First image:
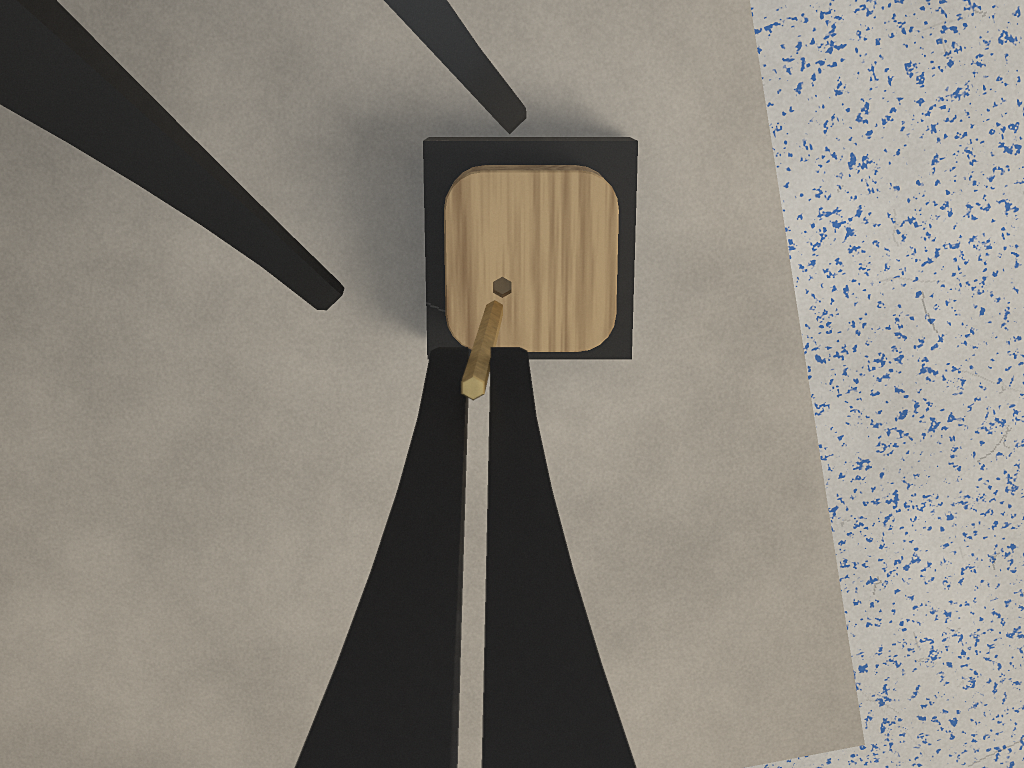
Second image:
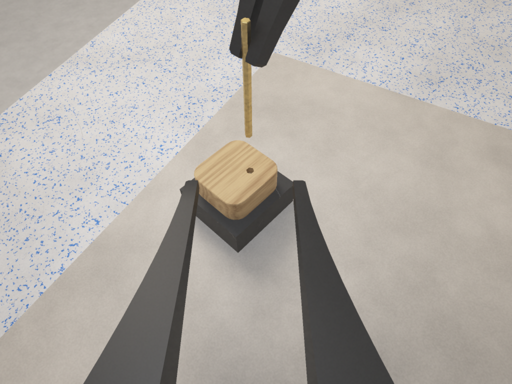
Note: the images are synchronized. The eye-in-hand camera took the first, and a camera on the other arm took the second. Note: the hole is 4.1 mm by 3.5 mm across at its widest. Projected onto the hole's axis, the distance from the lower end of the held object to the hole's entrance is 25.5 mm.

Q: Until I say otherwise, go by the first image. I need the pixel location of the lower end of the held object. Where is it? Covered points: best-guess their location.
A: (494, 309)
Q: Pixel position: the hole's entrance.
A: (502, 287)
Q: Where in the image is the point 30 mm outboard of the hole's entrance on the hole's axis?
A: (500, 320)
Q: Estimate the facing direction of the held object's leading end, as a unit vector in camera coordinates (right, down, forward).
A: [0.04, -0.25, 0.97]
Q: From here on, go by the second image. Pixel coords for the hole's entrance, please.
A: (250, 170)
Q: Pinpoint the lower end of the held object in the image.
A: (248, 135)
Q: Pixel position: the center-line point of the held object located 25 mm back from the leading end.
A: (247, 89)
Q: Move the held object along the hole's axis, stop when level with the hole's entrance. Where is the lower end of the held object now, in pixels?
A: (250, 172)
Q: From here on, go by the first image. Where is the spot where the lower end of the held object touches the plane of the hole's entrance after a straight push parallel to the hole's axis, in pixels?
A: (496, 282)
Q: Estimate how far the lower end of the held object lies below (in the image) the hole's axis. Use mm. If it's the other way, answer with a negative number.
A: -0.9
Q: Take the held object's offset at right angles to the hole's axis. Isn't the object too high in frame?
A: Yes
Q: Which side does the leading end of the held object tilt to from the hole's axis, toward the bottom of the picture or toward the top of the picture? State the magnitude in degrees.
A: down, 1°
